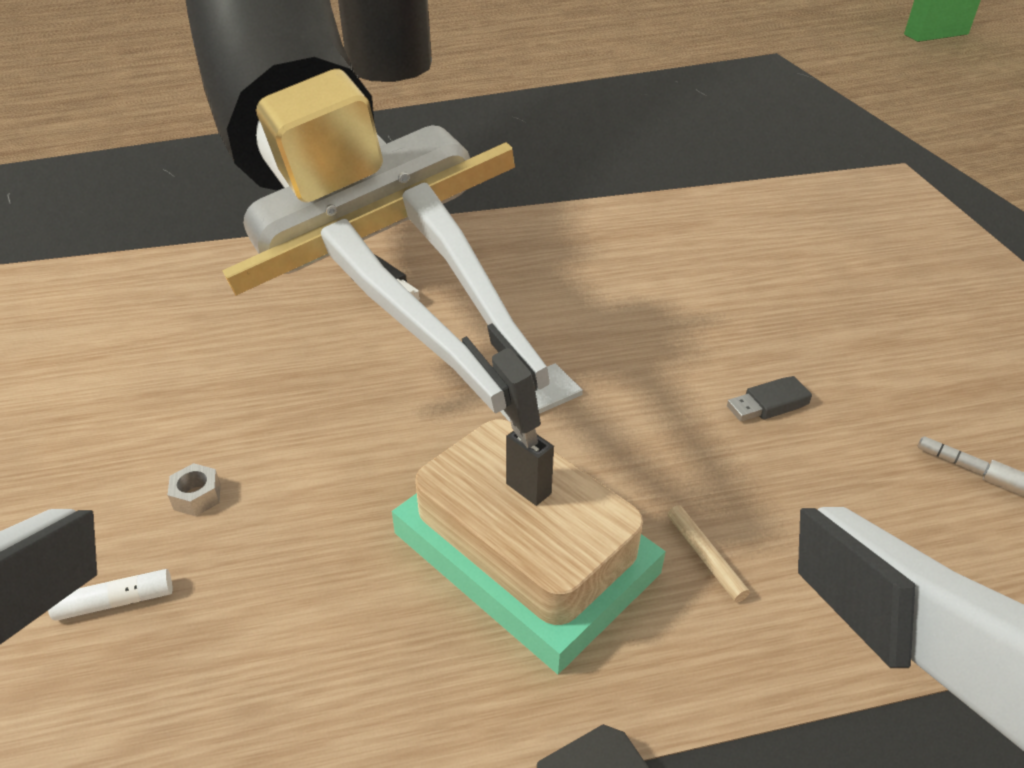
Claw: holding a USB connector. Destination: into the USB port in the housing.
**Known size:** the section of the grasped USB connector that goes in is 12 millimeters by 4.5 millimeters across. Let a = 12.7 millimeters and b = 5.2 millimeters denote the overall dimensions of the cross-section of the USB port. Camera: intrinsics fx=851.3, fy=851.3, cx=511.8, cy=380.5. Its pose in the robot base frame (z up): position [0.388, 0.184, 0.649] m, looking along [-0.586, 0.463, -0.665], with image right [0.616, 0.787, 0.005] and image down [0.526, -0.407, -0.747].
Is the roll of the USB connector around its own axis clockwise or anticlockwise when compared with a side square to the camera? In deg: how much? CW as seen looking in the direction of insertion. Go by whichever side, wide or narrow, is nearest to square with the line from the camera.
anticlockwise, 22°

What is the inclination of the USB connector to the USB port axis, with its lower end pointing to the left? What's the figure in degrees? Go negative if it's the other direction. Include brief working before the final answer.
Lower end at (524, 435)
30 mm back along its center line: (514, 383)
If it were straight, that would be at (526, 374)
The difference has a component of 11.2 px to the left
At about 2.9 px/mm, that's 11.2 / 2.9 = 3.9 mm
Its back end leans asin(3.9 / 30) = 7° that way, so its lower end points to the right
So: -7

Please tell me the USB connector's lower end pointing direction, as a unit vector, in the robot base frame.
[-0.02, 0.18, -0.98]

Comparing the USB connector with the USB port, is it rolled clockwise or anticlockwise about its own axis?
clockwise

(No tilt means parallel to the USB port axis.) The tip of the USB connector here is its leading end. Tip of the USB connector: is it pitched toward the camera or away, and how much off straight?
Away, 8°

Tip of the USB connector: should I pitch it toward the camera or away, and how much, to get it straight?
Toward, 8°

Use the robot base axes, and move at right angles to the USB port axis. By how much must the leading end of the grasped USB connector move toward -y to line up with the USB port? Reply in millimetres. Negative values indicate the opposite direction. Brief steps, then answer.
Move to the right ≈ 2.0 mm, along [0.64, 0.77, 0.00]
Move away from the viewer ≈ -1.7 mm, along [-0.77, 0.64, 0.00]
y: 2.0 × 0.77 + -1.7 × 0.64 = 0.5 mm
So: -0.5

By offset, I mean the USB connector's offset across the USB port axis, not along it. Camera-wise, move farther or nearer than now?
Nearer

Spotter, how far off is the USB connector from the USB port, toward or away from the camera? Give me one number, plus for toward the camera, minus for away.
-1.7 mm

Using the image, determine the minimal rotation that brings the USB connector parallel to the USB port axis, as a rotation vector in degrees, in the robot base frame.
[-11, -1, 0]

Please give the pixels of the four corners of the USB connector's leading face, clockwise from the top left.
(511, 428), (521, 422), (538, 443), (528, 449)

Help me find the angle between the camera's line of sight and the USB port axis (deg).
44°

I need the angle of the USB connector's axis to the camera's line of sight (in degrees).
38°

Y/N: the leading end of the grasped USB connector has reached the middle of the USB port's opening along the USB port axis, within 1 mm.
yes

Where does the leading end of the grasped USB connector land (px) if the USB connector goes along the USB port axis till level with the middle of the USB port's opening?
(524, 437)

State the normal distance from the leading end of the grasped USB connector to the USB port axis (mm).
2.6 mm
